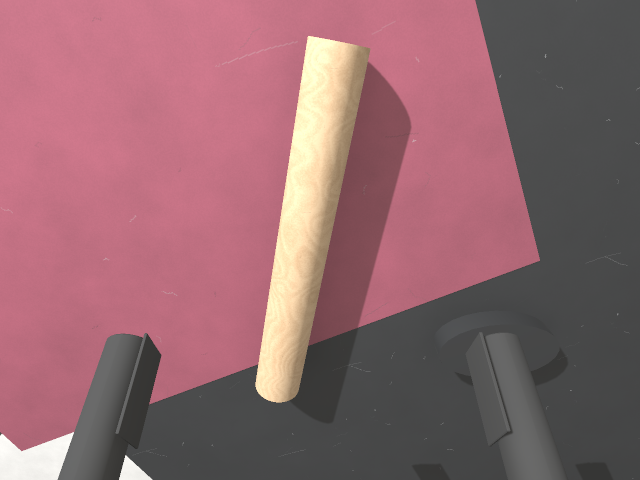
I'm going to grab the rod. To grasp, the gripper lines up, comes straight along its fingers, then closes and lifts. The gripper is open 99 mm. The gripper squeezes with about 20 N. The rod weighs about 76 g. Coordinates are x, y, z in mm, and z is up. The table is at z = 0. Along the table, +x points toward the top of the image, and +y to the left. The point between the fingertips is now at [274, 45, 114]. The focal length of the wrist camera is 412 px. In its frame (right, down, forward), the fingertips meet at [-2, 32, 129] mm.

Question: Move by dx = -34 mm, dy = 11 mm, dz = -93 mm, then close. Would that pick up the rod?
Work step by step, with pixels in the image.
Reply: Open fingertips: [204, 282] and [384, 282]
Their height above the table: 20 mm
Way in: clear.
The fingers overlap it by 12 mm from their tips.
Width at the pads: 27 mm
Once gripped, the pads press on it about 20° from head-on.
Weight: about 76 g
Center of mass: [302, 245]
The pads can hold that.
Answer: Yes.

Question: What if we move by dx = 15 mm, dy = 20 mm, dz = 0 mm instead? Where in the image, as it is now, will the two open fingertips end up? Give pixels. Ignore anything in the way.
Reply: [79, 305] and [413, 304]

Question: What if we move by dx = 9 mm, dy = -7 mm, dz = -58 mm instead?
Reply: [214, 240] and [444, 240]

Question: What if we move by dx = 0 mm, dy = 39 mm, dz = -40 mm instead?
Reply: [91, 279] and [340, 279]

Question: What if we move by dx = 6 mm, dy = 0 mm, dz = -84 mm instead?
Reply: [212, 222] and [414, 223]

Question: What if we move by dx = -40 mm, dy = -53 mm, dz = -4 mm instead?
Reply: [325, 422] and [596, 421]

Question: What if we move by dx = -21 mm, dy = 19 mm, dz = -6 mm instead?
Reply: [115, 383] and [401, 381]

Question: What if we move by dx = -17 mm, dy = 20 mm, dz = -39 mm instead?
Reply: [145, 316] and [384, 316]
